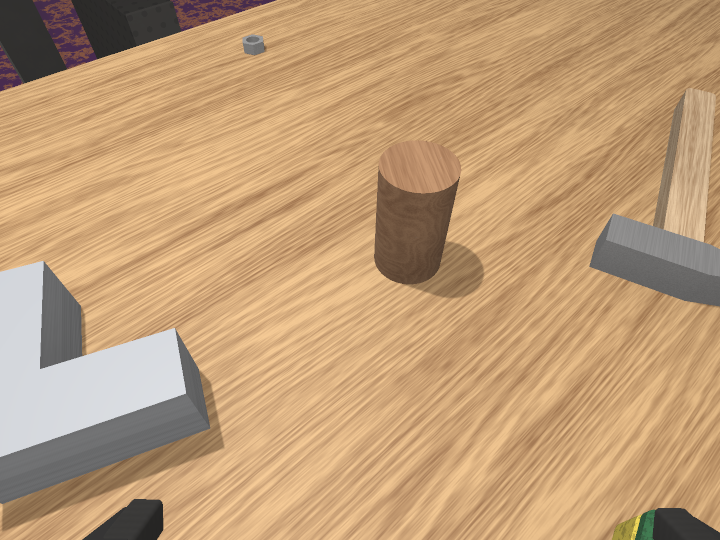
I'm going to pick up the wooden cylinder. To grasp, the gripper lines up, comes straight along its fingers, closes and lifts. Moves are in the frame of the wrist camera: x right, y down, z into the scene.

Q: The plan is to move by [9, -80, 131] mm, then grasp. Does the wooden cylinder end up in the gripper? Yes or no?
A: Yes
